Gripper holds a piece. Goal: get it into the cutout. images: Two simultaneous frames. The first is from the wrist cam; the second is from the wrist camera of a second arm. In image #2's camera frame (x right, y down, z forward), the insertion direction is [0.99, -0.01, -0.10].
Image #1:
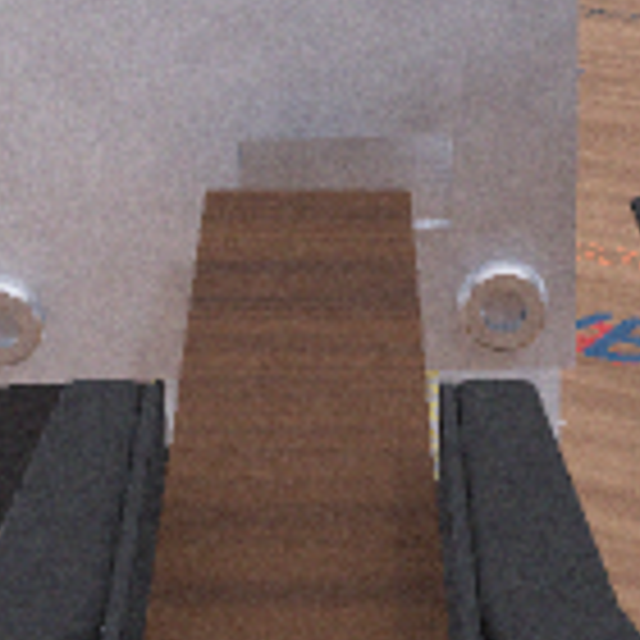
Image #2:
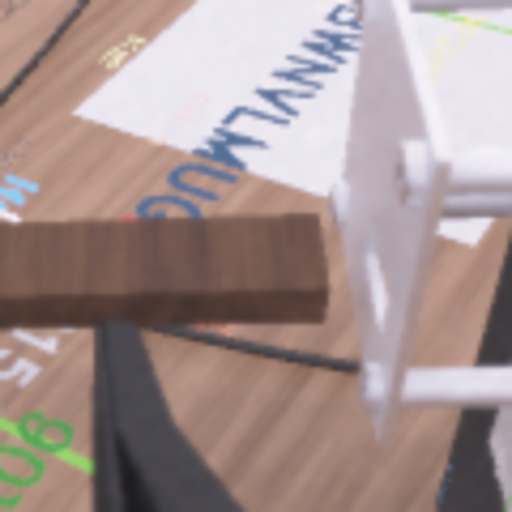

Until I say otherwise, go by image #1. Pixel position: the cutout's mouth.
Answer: (344, 184)
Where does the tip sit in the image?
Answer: (307, 230)
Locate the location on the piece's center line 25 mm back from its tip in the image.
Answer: (304, 362)
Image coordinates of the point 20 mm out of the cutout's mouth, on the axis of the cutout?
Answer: (345, 278)
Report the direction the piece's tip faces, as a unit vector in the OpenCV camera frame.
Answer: [0.00, -0.46, 0.89]
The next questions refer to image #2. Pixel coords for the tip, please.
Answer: (322, 267)
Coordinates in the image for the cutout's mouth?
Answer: (376, 272)
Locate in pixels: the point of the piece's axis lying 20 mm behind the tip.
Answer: (170, 271)
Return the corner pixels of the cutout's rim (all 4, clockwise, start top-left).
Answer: (372, 213), (388, 292), (380, 333), (365, 254)
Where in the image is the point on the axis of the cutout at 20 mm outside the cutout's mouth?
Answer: (219, 276)
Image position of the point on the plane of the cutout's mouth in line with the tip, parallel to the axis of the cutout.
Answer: (372, 266)
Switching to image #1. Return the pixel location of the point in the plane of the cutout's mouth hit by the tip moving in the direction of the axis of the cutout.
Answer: (308, 202)
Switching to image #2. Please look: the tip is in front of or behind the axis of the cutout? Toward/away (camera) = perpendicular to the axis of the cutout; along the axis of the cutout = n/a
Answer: Behind
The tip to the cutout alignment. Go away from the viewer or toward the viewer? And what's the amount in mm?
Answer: 2.9 mm toward
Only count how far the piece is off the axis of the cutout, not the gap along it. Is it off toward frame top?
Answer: Yes
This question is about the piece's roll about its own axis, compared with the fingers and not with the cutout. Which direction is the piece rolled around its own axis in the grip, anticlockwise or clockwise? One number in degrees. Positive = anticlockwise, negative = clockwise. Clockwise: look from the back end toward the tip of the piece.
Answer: 0
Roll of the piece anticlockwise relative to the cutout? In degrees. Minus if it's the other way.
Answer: -2
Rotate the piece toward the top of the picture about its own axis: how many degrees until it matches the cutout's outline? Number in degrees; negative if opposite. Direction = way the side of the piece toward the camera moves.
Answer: 2
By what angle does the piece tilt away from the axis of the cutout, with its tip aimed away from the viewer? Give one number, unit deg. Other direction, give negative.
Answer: 0
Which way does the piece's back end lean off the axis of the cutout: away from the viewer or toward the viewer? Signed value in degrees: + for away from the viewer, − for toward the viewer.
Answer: 0
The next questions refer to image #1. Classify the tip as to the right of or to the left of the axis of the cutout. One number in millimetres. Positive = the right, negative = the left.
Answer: -2.6
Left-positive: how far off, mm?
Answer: 2.6 mm
